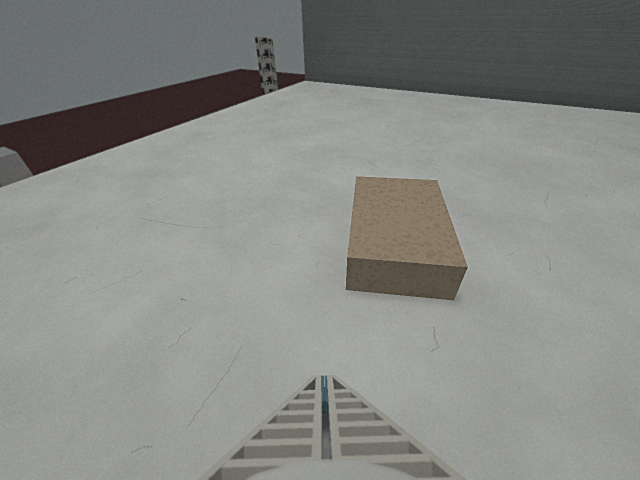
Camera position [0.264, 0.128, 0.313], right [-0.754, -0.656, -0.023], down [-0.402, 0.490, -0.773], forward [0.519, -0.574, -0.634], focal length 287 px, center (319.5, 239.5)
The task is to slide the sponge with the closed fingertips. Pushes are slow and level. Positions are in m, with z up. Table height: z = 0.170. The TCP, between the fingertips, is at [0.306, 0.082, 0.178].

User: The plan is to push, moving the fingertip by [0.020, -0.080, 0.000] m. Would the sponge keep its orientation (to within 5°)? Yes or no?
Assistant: Yes

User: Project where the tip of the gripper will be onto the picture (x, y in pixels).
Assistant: [379, 267]
